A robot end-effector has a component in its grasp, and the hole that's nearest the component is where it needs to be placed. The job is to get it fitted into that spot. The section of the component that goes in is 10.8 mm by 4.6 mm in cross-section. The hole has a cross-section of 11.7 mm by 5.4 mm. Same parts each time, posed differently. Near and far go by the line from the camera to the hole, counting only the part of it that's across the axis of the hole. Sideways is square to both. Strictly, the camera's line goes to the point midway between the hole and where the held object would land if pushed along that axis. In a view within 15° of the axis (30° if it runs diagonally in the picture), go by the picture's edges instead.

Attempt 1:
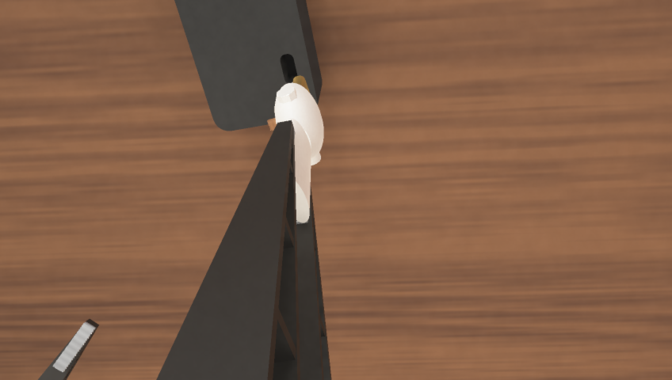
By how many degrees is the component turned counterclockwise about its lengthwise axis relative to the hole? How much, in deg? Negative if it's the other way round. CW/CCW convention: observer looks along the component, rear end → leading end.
5

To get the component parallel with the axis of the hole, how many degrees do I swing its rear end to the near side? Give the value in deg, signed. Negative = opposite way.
9

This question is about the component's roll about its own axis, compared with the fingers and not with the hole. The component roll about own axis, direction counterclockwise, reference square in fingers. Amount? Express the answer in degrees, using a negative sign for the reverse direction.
5
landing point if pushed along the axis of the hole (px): [304, 81]

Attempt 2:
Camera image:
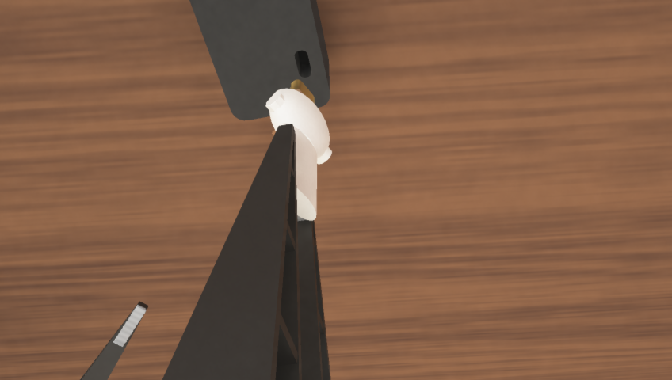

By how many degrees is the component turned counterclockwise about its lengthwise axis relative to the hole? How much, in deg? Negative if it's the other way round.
25

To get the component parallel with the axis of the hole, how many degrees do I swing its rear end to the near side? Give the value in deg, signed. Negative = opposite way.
-1

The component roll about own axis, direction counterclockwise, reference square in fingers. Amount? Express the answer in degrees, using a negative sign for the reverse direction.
25
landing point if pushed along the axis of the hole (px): [304, 68]

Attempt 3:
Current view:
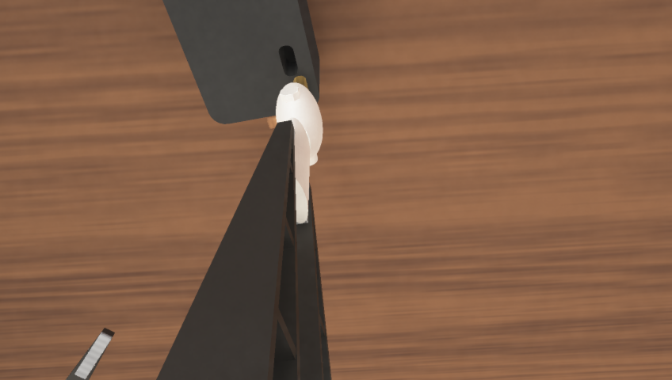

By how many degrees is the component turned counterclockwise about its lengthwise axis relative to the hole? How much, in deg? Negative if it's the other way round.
0

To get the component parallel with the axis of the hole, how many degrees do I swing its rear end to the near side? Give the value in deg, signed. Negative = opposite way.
0

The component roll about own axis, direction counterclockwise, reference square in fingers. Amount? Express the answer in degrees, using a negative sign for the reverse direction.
0
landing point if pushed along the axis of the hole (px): [302, 87]

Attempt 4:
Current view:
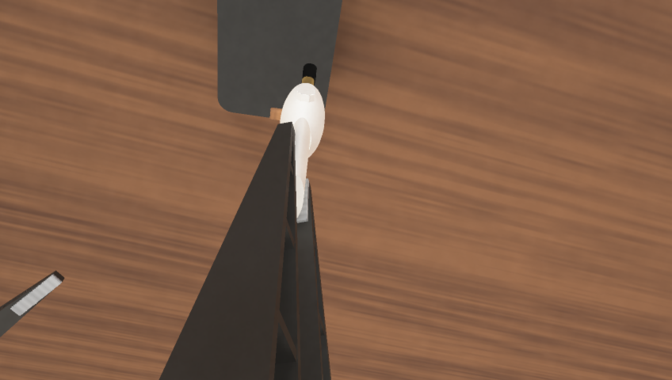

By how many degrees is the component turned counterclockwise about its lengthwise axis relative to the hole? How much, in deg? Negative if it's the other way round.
0

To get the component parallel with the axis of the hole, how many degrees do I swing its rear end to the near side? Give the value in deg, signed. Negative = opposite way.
0

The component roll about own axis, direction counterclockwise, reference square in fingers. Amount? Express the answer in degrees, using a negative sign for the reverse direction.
-20
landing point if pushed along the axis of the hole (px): [308, 77]

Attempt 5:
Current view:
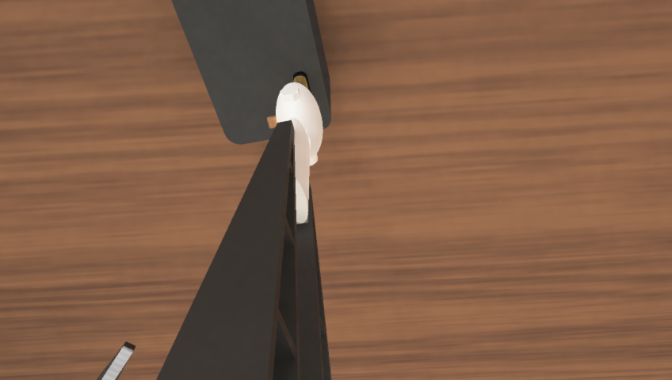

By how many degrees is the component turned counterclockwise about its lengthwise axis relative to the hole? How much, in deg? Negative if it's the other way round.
0

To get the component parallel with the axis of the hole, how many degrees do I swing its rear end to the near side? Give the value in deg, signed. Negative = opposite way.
0

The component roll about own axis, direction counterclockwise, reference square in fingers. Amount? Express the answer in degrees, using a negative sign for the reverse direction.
0
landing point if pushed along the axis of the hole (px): [302, 85]

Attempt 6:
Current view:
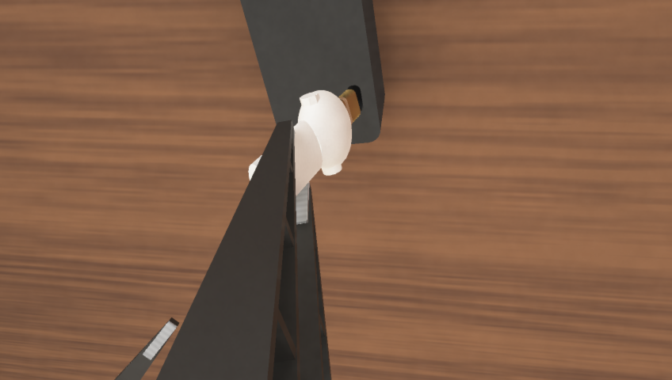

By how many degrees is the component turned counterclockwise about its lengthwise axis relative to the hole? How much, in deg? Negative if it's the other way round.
8

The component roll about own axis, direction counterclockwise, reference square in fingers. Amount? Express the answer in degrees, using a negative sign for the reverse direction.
10
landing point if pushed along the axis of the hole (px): [356, 88]
